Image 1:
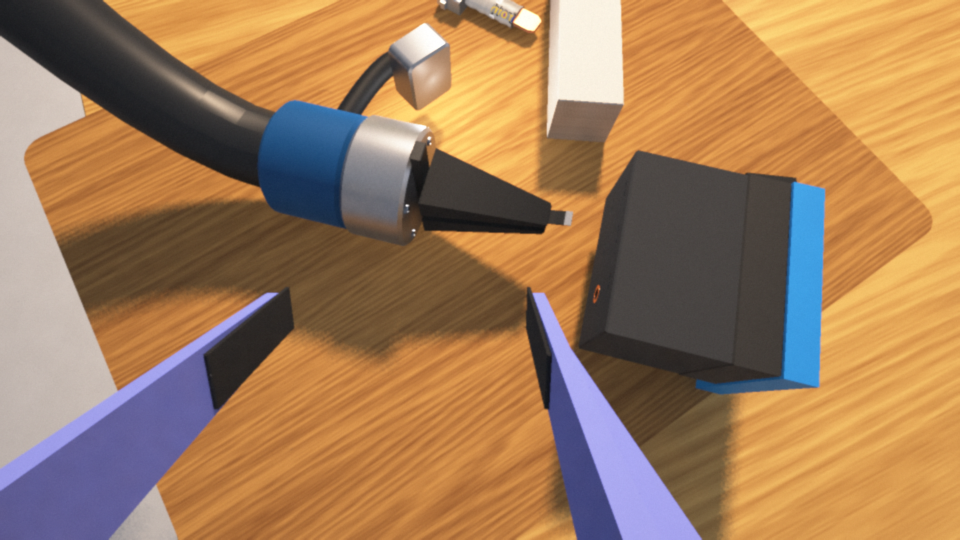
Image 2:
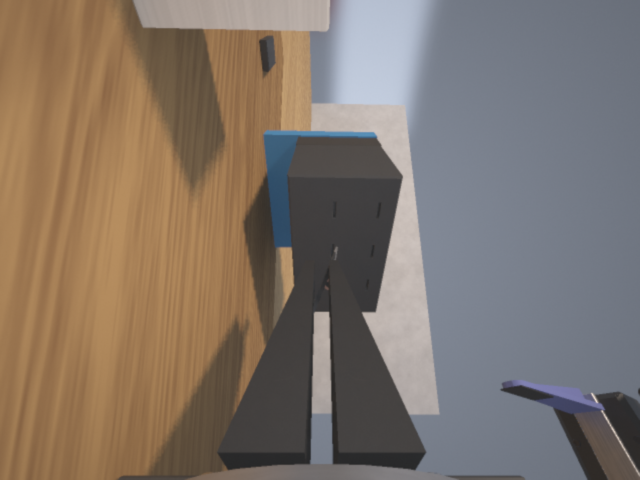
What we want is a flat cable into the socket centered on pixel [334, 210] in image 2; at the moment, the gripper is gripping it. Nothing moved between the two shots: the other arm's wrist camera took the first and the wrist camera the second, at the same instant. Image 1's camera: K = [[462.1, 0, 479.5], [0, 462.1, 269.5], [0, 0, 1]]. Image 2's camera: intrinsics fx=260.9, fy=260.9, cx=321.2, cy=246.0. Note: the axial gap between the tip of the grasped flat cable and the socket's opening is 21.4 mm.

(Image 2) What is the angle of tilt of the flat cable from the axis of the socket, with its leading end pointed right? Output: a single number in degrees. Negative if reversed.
17
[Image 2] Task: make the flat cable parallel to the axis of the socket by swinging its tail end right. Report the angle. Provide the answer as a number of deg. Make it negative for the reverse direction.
17
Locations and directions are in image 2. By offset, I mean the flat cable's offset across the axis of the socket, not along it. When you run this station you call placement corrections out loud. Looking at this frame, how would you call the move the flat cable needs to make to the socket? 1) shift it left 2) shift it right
2
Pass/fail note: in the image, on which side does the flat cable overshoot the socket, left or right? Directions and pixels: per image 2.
Left
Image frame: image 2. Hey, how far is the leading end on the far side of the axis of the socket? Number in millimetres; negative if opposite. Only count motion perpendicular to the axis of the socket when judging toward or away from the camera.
13
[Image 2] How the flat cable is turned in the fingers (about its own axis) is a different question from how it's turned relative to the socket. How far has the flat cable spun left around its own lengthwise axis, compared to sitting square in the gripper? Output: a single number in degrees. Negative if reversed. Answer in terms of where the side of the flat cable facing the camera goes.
-5
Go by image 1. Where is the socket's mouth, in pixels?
(612, 207)
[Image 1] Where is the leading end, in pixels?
(572, 218)
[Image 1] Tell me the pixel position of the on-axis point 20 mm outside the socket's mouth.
(578, 199)
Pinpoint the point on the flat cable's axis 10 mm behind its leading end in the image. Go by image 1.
(554, 217)
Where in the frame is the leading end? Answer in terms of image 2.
(335, 253)
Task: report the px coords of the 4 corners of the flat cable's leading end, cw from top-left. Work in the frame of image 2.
(336, 246), (337, 247), (335, 260), (334, 260)
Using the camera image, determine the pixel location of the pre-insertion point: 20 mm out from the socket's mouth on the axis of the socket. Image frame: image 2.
(336, 229)
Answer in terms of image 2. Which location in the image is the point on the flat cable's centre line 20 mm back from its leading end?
(324, 281)
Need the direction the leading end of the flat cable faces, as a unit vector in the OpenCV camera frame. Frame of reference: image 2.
[0.29, -0.57, 0.77]
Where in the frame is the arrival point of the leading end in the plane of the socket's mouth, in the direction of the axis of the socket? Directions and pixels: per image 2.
(334, 231)
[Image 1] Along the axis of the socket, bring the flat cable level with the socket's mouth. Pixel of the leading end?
(608, 227)
